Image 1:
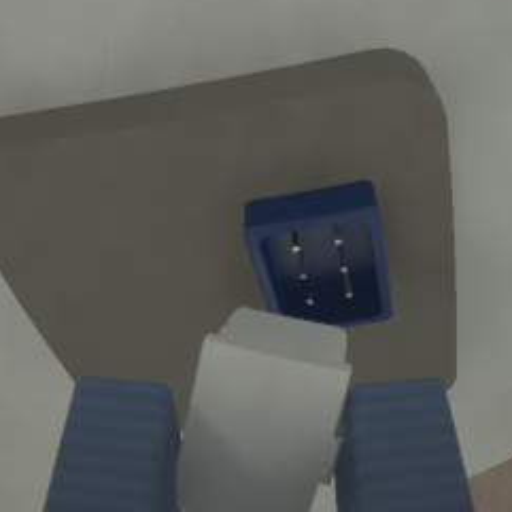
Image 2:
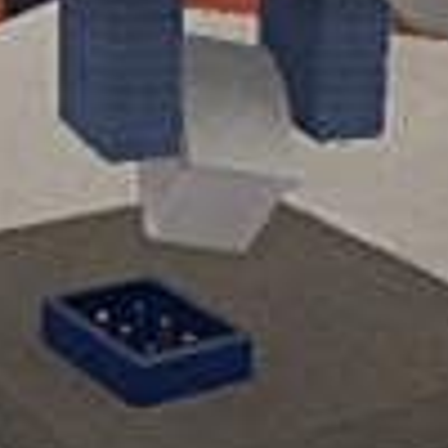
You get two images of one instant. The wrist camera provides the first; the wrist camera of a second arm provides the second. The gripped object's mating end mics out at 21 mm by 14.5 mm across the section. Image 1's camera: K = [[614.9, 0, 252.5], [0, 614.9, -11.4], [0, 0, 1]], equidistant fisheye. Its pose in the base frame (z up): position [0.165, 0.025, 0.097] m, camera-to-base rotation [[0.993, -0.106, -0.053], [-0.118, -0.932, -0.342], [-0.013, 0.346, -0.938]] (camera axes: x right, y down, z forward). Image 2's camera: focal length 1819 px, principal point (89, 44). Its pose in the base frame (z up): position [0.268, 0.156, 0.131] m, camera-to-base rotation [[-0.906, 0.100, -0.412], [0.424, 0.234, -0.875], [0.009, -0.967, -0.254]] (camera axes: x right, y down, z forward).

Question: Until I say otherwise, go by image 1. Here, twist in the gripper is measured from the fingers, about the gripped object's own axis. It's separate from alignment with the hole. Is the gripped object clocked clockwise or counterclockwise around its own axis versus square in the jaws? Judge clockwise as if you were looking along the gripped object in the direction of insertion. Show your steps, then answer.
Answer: Across its leading end, its midline runs from (219, 375) to (330, 400)
Square in the fingers, that would run from (218, 384) to (331, 390)
So it's rolled about 11° clockwise
=> Clockwise

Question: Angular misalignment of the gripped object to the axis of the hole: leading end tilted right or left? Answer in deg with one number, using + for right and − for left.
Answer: 6

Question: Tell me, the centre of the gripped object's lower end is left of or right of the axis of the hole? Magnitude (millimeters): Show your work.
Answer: Leading end at (274, 388), hole at (324, 280)
Gap along the axis ≈ 16.3 mm
Pushed straight in, it lands at (273, 298)
Its miss has a component of 52.2 px left
Scale that way ≈ 6.92 px/mm
Offset = 52.2 / 6.92 = 7.5 mm
=> Left, 7.5 mm

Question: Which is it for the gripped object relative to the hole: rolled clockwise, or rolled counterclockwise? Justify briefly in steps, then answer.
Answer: Across its leading end, its midline runs from (219, 375) to (330, 400)
Matched to the hole, that would run from (219, 393) to (330, 381)
So it's rolled about 21° clockwise
=> Clockwise

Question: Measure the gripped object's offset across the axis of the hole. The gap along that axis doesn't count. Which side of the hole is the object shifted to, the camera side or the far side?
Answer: The far side, 3.2 mm.

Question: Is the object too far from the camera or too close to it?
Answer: Too far from the camera, by 3.2 mm.

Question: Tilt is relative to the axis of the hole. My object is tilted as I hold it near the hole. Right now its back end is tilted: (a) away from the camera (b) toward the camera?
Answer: b
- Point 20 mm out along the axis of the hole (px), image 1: (336, 395)
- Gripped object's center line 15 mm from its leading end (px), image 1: (256, 440)
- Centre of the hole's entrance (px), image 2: (145, 315)
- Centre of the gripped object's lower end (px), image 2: (188, 184)
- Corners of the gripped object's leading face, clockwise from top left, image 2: (130, 116), (229, 133), (249, 255), (145, 239)
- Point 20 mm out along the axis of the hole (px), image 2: (147, 171)
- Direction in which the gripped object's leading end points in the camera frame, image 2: [-0.32, 0.67, 0.67]
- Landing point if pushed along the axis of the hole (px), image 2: (185, 298)
